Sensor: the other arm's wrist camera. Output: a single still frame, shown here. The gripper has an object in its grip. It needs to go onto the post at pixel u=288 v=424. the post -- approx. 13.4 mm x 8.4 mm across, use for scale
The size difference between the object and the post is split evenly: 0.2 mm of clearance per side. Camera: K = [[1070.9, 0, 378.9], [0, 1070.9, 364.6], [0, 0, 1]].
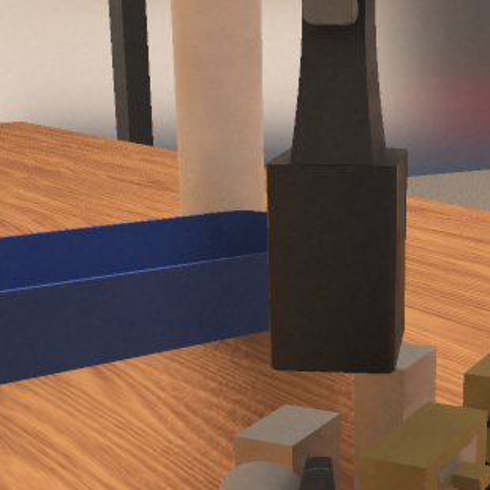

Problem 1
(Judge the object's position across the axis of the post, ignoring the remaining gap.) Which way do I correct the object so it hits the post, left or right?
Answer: left

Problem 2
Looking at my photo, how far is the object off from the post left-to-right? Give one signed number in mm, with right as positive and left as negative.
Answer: +6.8 mm

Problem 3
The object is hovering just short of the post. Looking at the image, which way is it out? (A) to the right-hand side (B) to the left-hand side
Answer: A

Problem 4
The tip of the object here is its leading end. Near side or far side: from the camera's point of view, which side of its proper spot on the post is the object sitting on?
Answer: Near side

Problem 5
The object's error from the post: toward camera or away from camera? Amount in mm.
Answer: Toward camera, 3.7 mm.
